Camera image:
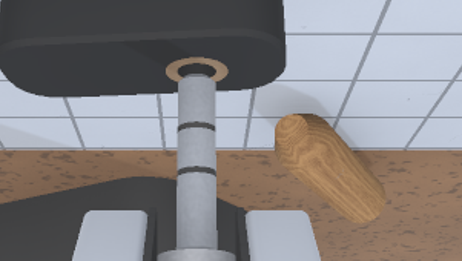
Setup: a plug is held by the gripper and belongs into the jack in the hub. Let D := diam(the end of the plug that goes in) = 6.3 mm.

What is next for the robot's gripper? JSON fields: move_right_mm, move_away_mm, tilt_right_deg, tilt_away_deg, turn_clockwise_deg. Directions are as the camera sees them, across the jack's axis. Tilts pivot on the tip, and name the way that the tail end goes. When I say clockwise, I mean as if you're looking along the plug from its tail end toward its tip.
{"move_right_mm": 0.0, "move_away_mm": 0.0, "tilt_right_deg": 0, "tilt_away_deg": -1, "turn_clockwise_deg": 0}
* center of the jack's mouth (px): x=196, y=71
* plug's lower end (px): x=196, y=78
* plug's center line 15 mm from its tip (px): x=196, y=163
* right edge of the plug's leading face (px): x=209, y=78
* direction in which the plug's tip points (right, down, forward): [0.00, -0.90, 0.44]
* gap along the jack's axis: 1.4 mm
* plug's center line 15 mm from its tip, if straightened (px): x=196, y=162
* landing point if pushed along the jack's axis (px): x=196, y=71
